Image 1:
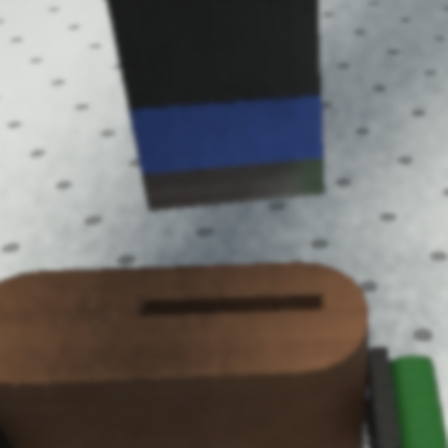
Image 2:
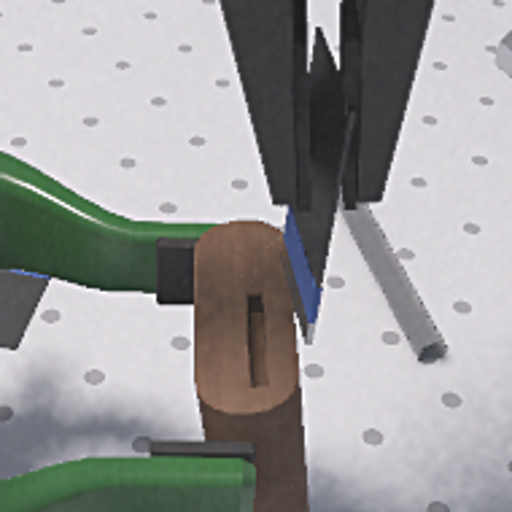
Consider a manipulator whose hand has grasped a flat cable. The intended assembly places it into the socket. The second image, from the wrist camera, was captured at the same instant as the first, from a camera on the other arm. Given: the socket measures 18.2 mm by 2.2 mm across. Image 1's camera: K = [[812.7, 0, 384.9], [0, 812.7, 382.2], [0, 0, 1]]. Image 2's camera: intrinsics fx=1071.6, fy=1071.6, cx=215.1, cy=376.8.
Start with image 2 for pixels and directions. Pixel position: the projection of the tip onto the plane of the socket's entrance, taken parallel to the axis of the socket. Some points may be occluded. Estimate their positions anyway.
[298, 341]

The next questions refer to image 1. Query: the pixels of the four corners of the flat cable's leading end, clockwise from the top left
[148, 206], [323, 189], [325, 194], [148, 211]

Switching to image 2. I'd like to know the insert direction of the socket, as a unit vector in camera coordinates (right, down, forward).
[0.10, 0.66, 0.74]

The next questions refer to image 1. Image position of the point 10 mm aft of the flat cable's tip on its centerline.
[226, 101]

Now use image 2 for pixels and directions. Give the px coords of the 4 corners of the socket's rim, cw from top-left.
[246, 294], [261, 293], [267, 384], [251, 386]

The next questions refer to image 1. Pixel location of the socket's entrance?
[231, 303]

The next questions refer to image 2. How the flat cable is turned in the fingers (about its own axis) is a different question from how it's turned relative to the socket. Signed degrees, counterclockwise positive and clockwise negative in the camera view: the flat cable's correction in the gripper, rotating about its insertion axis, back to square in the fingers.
-11.0°

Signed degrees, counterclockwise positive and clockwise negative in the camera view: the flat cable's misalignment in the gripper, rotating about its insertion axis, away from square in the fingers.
11.0°

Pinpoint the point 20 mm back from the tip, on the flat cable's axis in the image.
[315, 180]

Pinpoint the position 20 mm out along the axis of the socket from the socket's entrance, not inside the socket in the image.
[244, 230]

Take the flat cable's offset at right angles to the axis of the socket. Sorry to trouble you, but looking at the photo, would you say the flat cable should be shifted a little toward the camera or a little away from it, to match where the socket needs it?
away

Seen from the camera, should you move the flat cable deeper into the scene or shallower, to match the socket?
Deeper

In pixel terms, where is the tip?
[295, 299]

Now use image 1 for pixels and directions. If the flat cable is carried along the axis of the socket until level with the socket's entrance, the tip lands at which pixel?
[246, 261]

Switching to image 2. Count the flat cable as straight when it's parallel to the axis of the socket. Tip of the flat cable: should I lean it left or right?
Right.

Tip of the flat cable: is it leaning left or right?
Left.

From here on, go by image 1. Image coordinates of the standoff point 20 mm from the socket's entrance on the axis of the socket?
[203, 137]

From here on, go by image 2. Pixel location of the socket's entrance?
[256, 337]

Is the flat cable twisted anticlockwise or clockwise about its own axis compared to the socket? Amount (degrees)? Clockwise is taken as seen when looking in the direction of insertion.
anticlockwise, 7.9°

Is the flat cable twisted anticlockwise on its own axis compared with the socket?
yes

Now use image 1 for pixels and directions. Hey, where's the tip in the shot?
[237, 200]
